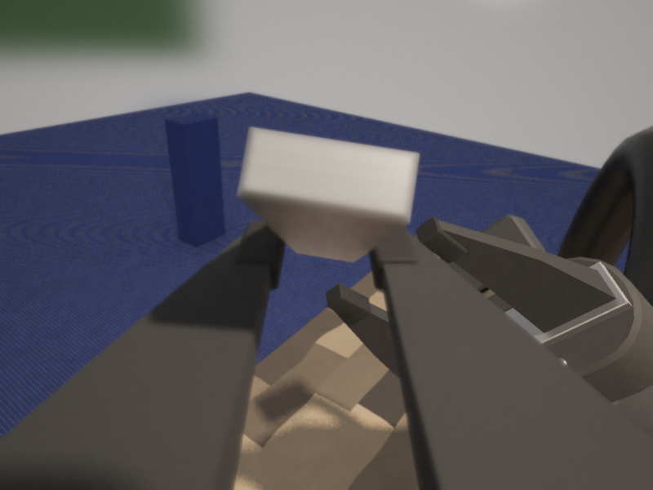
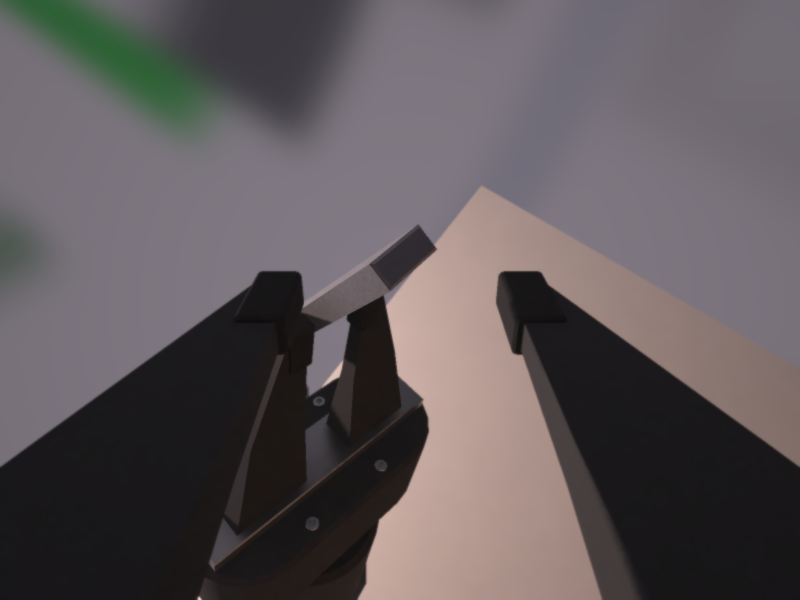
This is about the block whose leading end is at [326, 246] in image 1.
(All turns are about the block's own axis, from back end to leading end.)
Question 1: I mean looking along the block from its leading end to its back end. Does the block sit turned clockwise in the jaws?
No
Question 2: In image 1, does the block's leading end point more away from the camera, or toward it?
Away
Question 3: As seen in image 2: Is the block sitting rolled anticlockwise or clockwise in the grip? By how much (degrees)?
Anticlockwise, 9.0 degrees
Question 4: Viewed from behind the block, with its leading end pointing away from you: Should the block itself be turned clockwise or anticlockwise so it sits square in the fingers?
Anticlockwise
